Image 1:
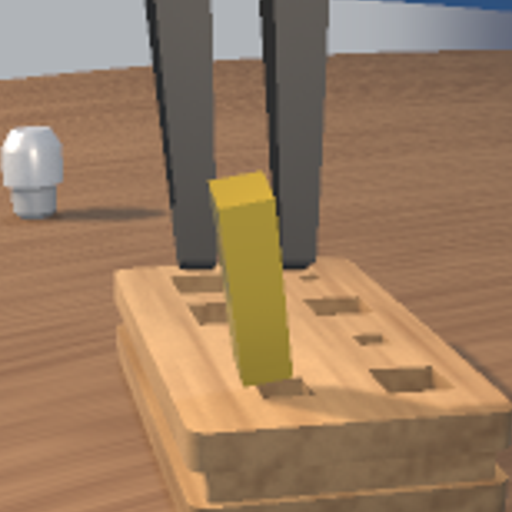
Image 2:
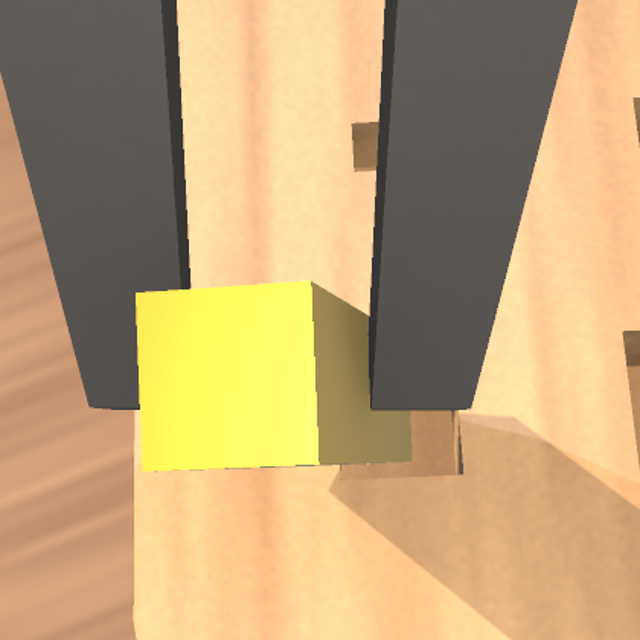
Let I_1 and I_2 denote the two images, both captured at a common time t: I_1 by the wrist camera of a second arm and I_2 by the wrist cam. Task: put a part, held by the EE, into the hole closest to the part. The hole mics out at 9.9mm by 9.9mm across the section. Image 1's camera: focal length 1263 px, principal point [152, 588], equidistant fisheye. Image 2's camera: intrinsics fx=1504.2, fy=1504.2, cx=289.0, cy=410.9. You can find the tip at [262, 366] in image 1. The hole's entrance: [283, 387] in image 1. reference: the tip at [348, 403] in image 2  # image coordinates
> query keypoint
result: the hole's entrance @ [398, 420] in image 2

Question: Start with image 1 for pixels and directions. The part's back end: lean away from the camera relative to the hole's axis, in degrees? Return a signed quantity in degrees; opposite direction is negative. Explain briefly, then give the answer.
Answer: If it were straight, the part would be seen about 71° from end-on
It's seen about 50° from end-on
Its back end leans 71 - 50 = 21° closer to the camera, so its tip points farther from the camera
So: -21

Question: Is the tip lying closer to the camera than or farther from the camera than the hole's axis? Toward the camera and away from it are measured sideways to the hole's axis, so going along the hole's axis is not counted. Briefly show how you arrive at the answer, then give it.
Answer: Image 1: tip at [262, 366], hole at [283, 387]
Image 2: tip at [348, 403], hole at [398, 420]
Let g be the gap along the axis, d the offset away from image 1's camera, and s the offset to the right in image 1
s ≈ -3.9 mm
In image 1 it looks 3.9 mm out along the axis: 0.94 g + 0.34 d = 3.9
In image 2 it looks 1.2 mm out along the axis: 0.36 g + 0.93 d - 0.12 s = 1.2
Solving: g = 4.5 mm, d = -1.0 mm
So: closer

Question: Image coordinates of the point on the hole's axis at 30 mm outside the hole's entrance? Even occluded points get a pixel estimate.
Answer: [283, 234]

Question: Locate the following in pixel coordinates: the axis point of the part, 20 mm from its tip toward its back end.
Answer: [252, 281]

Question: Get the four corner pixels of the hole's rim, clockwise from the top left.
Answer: [252, 381], [301, 377], [314, 394], [263, 398]

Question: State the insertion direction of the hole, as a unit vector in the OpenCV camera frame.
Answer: [0.03, 0.87, 0.49]

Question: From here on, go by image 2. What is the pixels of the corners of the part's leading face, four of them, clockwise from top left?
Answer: [286, 345], [406, 338], [412, 461], [291, 466]

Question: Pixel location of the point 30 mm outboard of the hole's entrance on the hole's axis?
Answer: [406, 250]

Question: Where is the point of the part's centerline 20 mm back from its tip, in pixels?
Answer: [298, 392]

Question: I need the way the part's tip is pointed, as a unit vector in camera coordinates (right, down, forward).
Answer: [0.20, 0.03, 0.98]

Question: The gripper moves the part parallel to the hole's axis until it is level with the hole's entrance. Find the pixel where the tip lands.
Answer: [349, 423]

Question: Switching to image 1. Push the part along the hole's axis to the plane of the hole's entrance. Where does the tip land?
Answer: [262, 389]

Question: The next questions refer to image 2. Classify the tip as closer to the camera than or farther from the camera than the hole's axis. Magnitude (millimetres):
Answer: 0.3 mm closer
